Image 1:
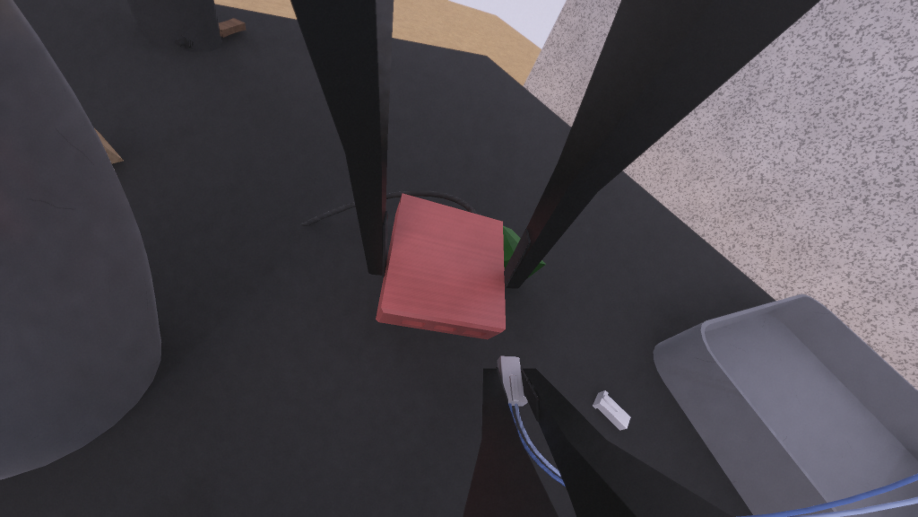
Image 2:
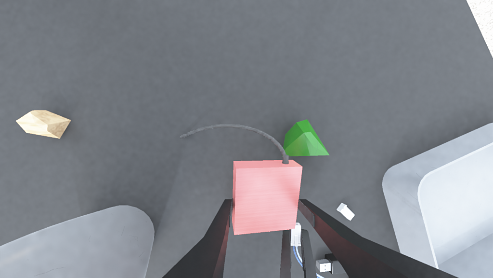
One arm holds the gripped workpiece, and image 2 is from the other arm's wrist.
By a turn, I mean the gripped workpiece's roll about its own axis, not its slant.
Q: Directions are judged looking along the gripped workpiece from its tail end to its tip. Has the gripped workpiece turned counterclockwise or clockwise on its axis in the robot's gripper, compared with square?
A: clockwise
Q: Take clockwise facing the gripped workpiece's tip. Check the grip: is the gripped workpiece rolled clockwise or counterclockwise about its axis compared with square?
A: counterclockwise
